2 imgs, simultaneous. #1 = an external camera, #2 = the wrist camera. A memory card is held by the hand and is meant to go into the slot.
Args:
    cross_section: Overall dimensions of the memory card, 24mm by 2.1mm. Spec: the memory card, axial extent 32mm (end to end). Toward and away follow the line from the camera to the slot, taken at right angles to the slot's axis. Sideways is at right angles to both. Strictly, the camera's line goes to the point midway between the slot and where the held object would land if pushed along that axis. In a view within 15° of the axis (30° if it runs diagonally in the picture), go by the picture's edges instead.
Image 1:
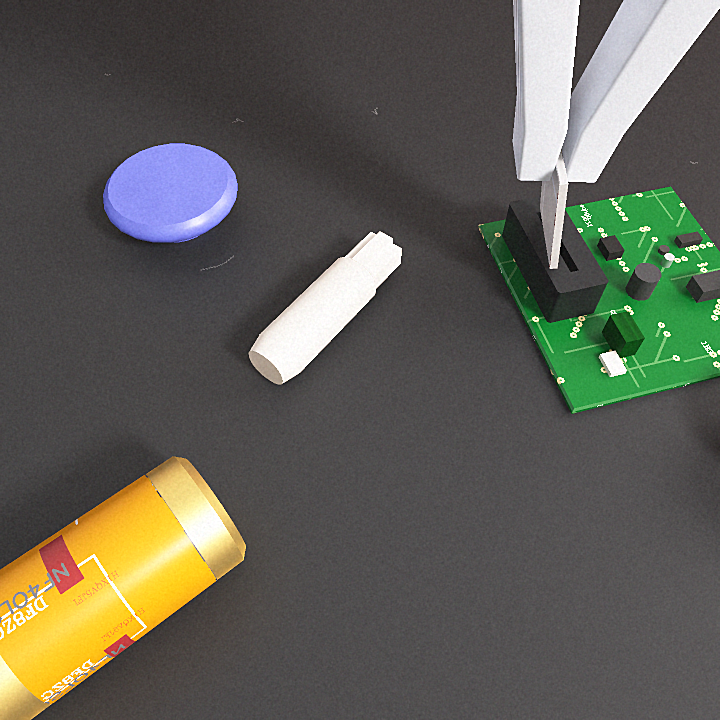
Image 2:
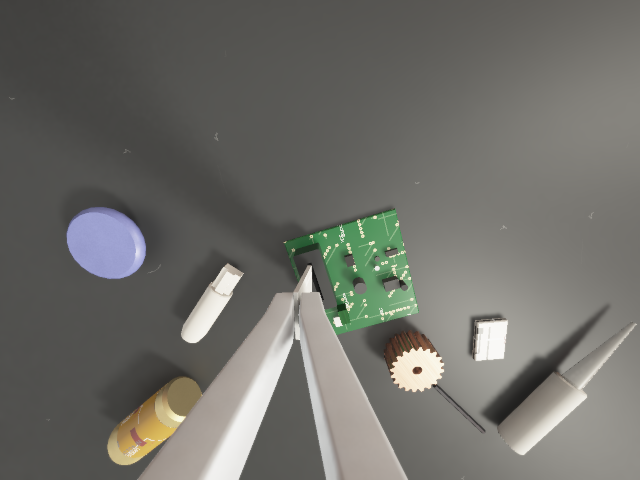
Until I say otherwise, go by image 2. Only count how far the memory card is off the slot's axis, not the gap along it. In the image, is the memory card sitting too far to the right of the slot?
No

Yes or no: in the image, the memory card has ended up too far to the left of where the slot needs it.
Yes

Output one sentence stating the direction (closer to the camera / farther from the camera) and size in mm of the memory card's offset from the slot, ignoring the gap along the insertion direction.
The memory card is 1.0 mm farther from the camera.

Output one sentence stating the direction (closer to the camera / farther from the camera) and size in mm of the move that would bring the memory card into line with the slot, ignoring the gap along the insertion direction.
Move it 1.0 mm closer to the camera.

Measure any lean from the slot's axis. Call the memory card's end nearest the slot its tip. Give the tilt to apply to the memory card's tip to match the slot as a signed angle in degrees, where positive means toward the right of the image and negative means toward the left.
-9°

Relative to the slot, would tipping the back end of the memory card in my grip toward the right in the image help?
Yes

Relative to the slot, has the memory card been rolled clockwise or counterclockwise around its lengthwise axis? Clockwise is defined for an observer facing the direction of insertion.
Clockwise

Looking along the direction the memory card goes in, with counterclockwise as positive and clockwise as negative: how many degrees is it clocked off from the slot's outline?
-17°
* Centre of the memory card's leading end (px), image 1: (548, 237)
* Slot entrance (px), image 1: (556, 240)
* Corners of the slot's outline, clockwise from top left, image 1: (536, 212), (544, 211), (578, 270), (570, 272)
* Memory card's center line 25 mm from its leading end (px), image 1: (555, 171)
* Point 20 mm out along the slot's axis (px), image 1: (574, 188)
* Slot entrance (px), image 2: (315, 282)
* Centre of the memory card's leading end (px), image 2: (310, 284)
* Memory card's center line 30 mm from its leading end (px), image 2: (297, 314)
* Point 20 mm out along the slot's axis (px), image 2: (315, 299)
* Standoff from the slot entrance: 2.1 mm
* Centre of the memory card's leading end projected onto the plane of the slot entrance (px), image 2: (310, 283)
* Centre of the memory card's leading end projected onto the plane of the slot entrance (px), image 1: (546, 242)

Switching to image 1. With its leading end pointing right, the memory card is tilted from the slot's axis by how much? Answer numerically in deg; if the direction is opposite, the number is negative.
+8
